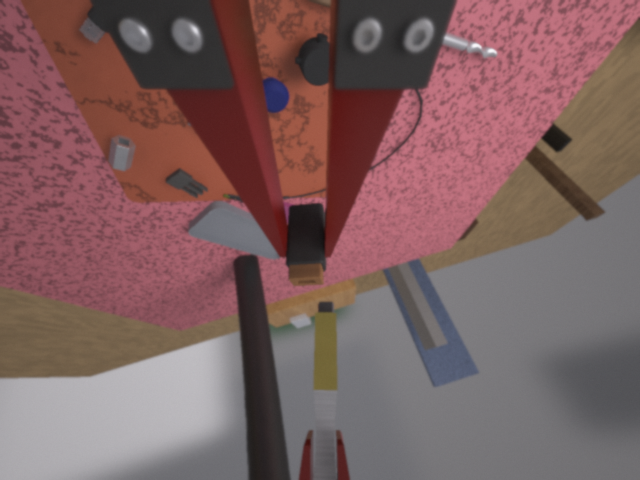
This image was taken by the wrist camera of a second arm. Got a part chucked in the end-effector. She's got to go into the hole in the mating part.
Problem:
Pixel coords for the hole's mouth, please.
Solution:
(306, 282)
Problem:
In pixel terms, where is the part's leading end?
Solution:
(326, 302)
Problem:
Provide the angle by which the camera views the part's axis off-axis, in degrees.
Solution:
75
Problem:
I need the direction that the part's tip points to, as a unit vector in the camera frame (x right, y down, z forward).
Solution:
[0.02, -0.88, 0.48]
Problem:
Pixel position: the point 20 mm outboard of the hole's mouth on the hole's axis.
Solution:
(305, 329)
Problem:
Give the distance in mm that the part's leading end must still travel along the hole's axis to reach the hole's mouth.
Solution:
8 mm
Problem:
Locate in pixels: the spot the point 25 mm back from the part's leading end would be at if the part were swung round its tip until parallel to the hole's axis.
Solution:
(327, 363)
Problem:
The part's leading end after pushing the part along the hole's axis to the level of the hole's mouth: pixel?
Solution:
(325, 286)
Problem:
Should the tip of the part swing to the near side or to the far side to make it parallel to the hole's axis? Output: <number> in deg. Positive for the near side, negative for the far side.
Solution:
2
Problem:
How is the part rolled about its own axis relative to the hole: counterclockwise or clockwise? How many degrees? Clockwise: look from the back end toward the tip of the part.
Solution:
Can't tell exactly from this view: somewhere between 24 degrees clockwise and 5 degrees counterclockwise. I'd look again from closer, or from another side.
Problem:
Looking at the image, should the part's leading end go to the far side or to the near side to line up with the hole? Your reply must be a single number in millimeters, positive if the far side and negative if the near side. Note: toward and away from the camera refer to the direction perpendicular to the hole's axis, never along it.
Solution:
-6
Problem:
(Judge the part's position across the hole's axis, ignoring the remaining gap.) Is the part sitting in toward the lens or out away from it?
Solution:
out
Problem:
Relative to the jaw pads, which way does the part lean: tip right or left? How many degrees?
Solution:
2 degrees right
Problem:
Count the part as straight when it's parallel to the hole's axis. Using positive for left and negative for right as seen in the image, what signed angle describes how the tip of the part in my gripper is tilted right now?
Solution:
-2°
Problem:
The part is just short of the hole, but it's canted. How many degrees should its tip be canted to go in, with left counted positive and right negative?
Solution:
+2°
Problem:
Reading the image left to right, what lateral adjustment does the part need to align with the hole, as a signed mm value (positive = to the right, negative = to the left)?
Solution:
-9 mm
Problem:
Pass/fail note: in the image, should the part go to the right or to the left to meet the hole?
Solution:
To the left
